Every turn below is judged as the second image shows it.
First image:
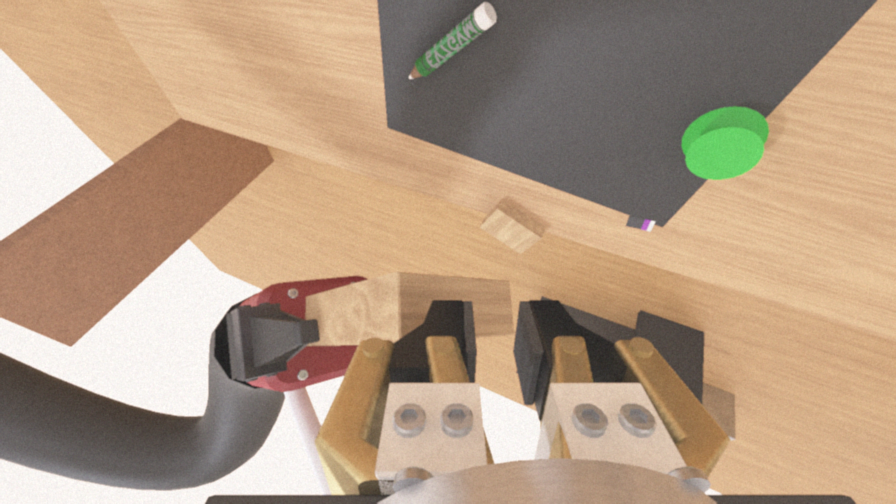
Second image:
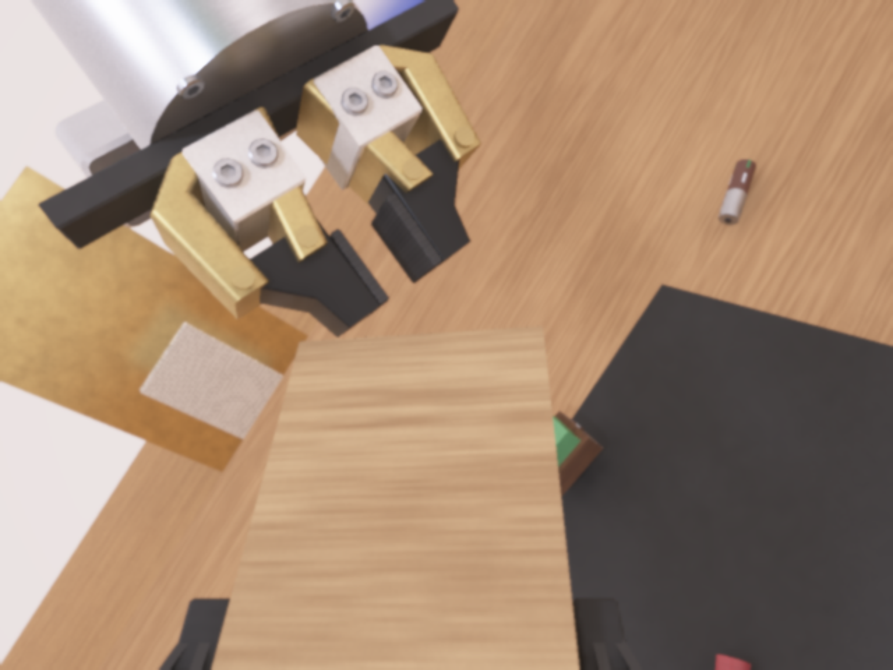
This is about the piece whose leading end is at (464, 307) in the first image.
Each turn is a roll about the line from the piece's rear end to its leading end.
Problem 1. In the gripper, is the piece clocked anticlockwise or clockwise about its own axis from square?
anticlockwise
